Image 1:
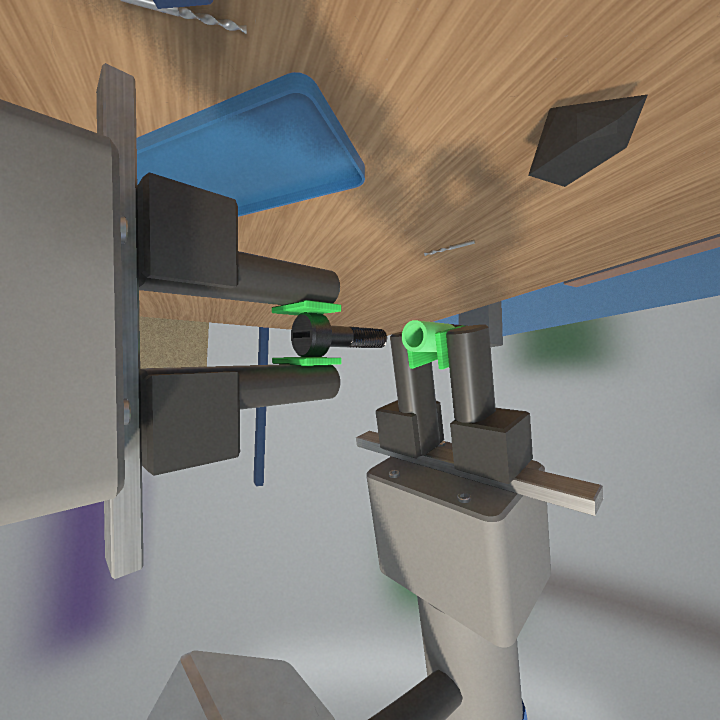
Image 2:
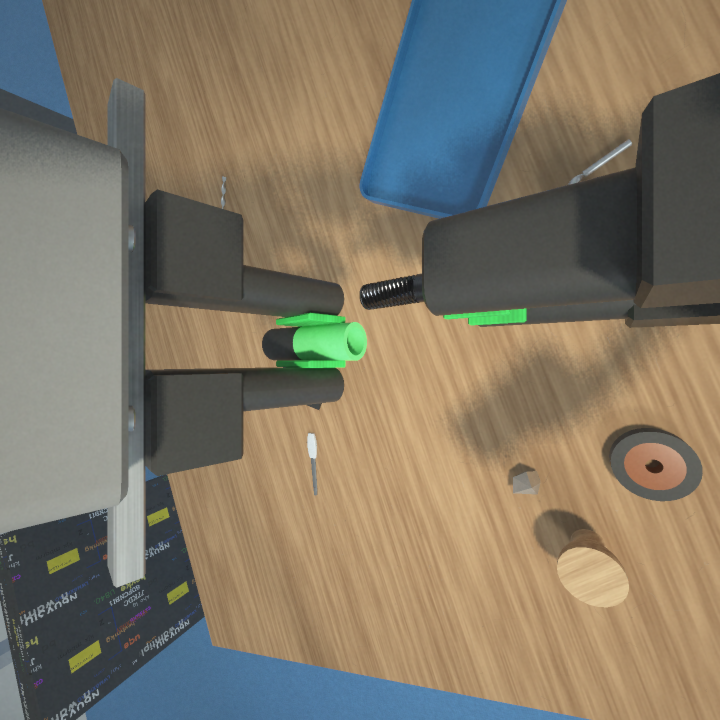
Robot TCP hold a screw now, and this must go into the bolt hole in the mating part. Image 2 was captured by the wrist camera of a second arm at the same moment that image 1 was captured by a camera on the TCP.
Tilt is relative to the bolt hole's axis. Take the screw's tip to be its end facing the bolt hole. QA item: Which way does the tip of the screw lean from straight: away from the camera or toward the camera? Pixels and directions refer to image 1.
The tip leans 2° toward the camera.
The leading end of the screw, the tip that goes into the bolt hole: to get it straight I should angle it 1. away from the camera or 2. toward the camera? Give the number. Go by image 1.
1
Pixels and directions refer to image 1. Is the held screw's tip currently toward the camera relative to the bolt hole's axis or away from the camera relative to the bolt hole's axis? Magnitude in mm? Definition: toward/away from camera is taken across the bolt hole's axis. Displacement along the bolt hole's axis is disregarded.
away, 13.3 mm
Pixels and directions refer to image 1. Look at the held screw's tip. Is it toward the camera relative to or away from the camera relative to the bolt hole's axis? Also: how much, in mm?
away, 13.3 mm
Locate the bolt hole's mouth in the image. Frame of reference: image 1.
(414, 336)
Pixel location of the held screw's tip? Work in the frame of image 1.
(380, 338)
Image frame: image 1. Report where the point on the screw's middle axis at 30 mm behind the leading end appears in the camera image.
(319, 335)
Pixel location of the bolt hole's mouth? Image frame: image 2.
(355, 341)
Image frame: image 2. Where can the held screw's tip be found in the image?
(366, 297)
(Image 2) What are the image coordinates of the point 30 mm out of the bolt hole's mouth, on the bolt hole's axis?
(446, 337)
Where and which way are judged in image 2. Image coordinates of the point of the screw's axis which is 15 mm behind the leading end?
(409, 290)
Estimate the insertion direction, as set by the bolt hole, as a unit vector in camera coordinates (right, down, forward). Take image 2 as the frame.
[-0.80, 0.00, 0.60]
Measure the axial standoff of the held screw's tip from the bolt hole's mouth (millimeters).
4.5 mm
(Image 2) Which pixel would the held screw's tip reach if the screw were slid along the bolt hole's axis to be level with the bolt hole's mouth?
(354, 298)
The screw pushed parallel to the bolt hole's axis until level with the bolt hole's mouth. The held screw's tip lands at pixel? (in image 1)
(388, 338)
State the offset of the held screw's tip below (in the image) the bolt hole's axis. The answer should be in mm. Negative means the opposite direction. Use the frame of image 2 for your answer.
-13.3
